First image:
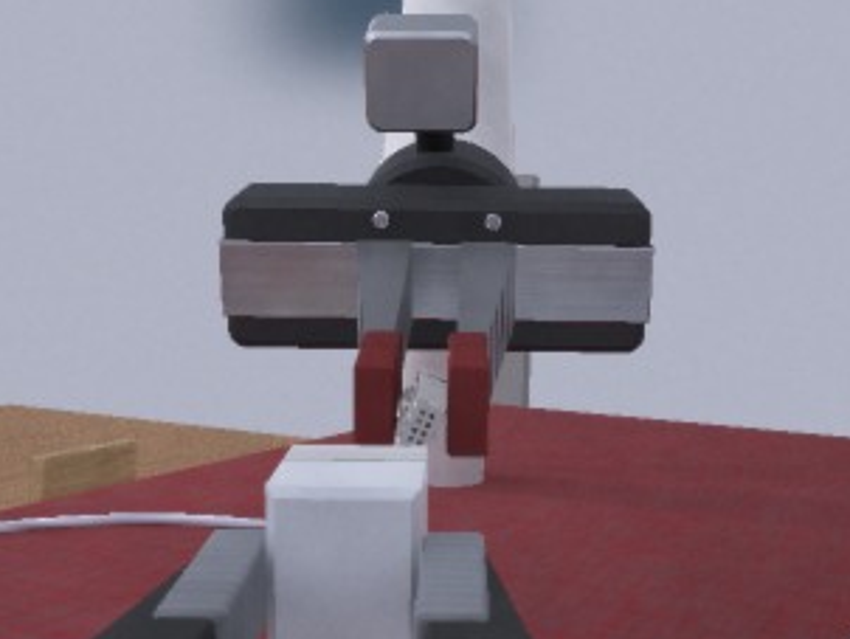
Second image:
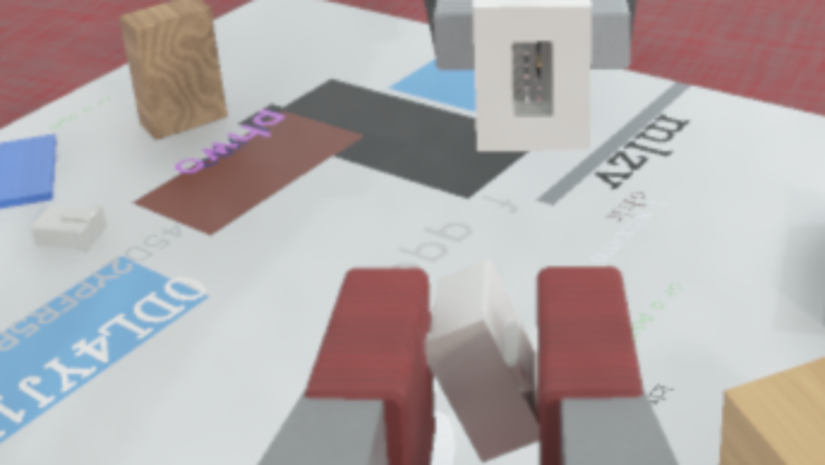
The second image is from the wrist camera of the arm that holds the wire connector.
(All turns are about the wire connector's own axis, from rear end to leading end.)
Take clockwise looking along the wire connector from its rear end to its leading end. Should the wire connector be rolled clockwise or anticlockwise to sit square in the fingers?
Clockwise
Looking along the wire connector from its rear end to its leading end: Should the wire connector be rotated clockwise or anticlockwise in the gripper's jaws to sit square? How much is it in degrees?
Clockwise, 23.6°
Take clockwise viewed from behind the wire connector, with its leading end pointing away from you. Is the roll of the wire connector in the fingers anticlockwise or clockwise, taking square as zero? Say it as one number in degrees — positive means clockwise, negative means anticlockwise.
-23.6
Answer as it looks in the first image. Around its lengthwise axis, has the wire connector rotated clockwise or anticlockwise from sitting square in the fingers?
Clockwise
